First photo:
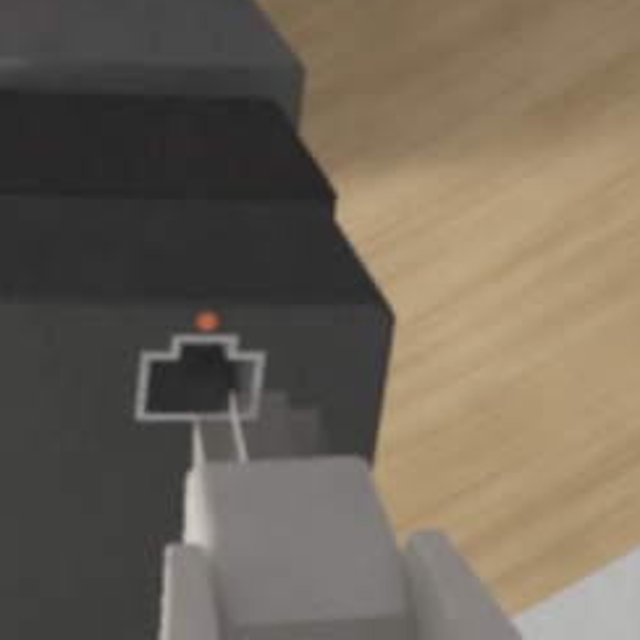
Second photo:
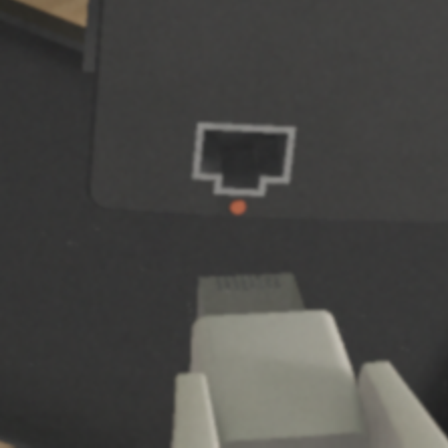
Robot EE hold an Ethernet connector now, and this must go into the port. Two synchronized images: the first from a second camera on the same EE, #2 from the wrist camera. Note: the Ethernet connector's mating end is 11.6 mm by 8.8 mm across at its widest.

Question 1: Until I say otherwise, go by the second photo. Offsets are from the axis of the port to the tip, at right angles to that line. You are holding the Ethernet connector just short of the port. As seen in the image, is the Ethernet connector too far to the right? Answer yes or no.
No

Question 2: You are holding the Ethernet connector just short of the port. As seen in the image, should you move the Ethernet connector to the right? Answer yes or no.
Yes

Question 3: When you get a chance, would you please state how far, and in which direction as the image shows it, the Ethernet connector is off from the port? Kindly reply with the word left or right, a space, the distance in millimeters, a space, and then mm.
left 2.4 mm

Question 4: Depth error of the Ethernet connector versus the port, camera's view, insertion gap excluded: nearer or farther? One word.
farther

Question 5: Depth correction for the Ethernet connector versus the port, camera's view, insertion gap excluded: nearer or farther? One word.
nearer

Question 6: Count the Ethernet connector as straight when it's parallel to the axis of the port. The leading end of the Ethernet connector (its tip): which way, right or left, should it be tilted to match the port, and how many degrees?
Right, 3°

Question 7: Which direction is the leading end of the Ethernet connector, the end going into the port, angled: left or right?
left

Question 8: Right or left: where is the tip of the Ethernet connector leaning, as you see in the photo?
left

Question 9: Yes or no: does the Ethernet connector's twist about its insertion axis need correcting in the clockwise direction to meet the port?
Yes

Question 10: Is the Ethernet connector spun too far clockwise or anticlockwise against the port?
anticlockwise

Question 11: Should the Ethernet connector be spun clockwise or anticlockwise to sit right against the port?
clockwise
